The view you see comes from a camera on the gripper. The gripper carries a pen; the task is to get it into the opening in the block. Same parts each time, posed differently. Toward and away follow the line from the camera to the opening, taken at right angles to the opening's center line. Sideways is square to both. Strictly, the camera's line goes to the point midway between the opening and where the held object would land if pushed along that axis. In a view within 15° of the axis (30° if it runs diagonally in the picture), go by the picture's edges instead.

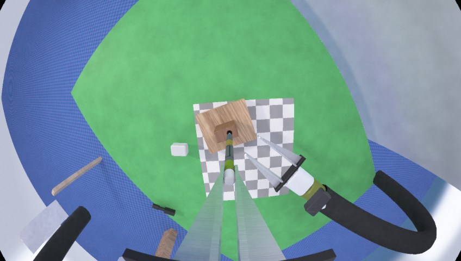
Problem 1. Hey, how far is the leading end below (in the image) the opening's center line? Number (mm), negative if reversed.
-8.0
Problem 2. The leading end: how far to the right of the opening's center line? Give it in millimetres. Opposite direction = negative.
0.0

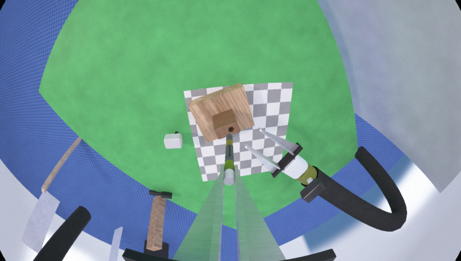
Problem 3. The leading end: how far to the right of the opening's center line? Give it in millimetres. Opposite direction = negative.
-4.5

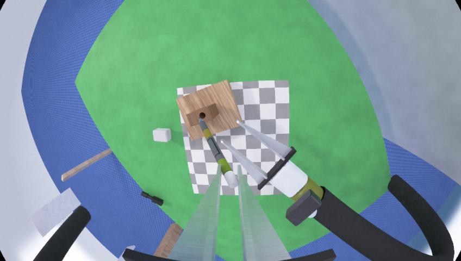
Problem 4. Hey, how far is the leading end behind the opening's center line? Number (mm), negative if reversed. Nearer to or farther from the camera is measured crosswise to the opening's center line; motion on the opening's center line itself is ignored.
2.6

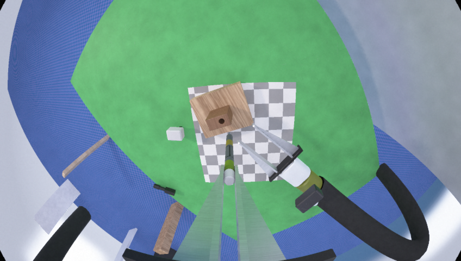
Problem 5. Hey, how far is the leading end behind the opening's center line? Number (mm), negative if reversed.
9.5
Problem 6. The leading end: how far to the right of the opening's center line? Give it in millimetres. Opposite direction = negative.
17.8

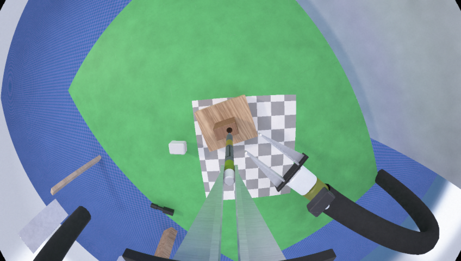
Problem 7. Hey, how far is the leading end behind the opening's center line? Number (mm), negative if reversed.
0.3
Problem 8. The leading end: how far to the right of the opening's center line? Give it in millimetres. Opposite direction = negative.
0.0

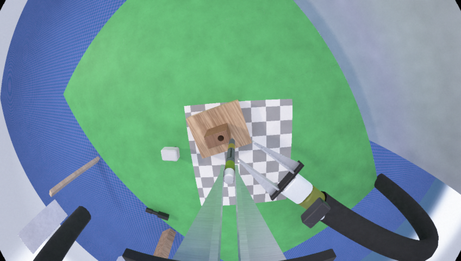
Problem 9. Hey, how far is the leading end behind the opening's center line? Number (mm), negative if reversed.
-1.8
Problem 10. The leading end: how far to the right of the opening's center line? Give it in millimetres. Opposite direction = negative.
19.8

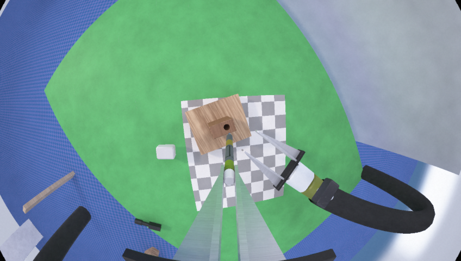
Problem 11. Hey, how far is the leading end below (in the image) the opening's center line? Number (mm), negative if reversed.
9.7
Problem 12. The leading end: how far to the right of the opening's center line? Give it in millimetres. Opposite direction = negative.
4.5
